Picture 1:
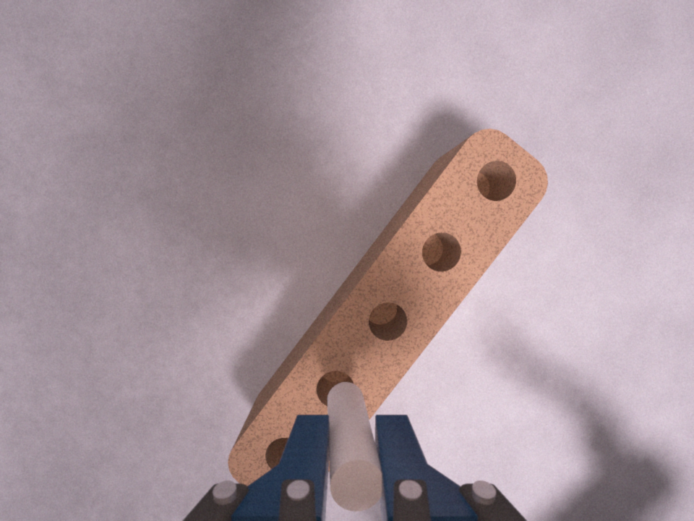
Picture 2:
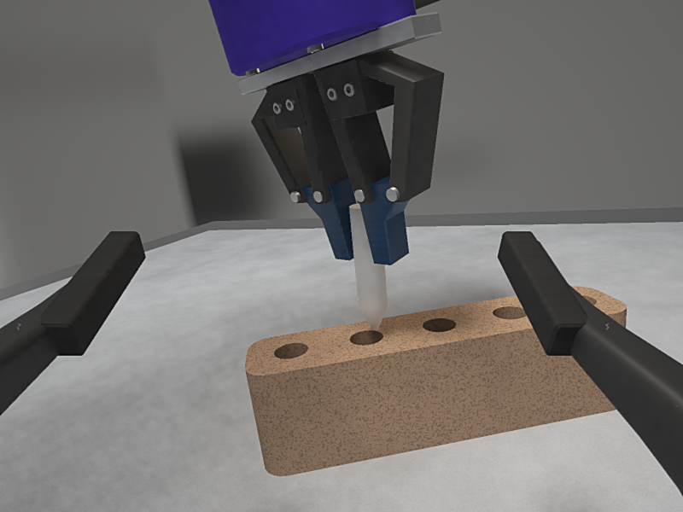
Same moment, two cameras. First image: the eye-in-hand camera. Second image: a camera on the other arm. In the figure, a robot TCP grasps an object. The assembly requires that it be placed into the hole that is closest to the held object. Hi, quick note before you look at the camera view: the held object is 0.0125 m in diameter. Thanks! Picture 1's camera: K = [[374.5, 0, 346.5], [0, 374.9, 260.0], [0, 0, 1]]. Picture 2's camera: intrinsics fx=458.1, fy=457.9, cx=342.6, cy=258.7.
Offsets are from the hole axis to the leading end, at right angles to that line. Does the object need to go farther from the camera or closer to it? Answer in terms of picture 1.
Farther from the camera, by 2.9 mm.
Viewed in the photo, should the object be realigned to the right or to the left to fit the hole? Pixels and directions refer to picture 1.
Left
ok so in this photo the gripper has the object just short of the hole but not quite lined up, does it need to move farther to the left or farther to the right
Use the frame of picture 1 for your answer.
farther to the left
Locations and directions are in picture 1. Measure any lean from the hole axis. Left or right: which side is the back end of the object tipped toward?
Right
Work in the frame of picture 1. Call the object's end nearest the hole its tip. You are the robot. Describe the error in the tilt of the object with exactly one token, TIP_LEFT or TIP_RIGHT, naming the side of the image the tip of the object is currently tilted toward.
TIP_LEFT
